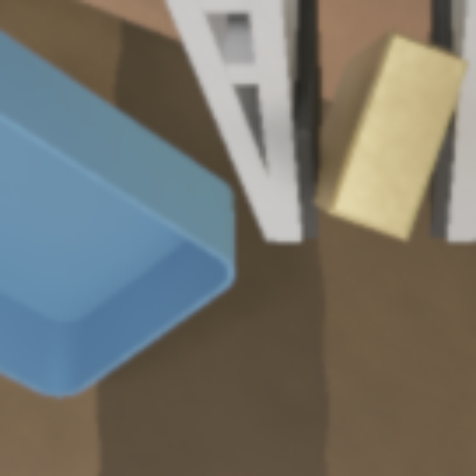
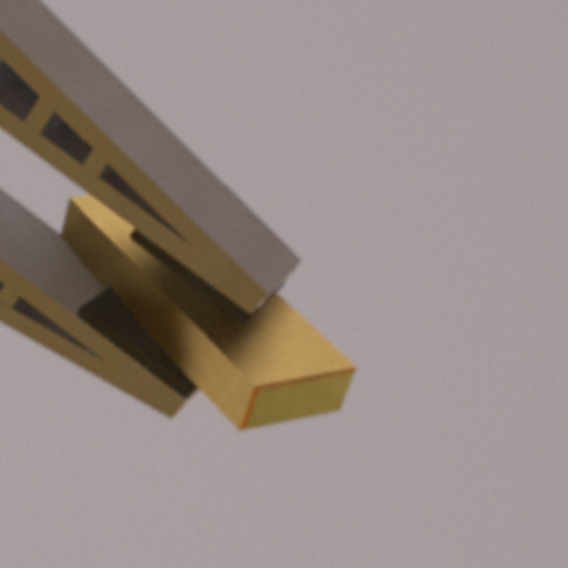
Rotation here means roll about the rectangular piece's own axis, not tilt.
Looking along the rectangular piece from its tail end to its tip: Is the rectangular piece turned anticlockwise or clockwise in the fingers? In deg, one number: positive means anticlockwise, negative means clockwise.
-19

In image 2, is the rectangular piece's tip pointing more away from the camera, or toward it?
toward

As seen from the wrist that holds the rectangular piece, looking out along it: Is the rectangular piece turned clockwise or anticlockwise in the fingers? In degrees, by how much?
clockwise, 19 deg
